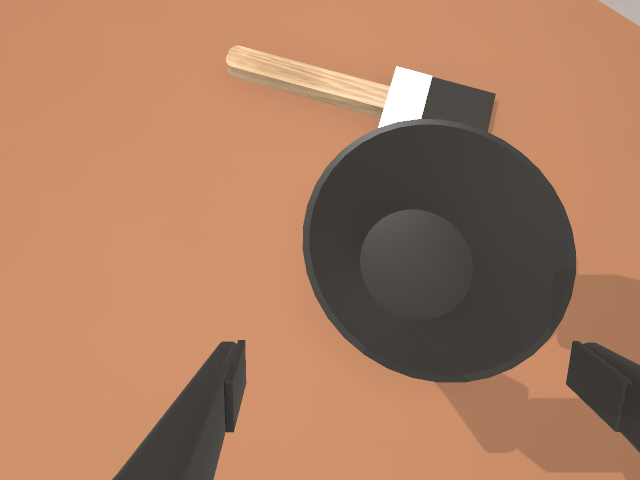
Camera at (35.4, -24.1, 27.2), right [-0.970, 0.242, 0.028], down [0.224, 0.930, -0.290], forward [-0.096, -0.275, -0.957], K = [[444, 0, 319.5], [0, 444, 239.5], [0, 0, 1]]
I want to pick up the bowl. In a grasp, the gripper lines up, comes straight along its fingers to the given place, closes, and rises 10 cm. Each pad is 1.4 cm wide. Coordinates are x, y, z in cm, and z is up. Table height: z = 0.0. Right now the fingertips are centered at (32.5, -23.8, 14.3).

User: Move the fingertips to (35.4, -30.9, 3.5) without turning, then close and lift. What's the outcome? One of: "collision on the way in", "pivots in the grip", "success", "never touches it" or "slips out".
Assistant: pivots in the grip
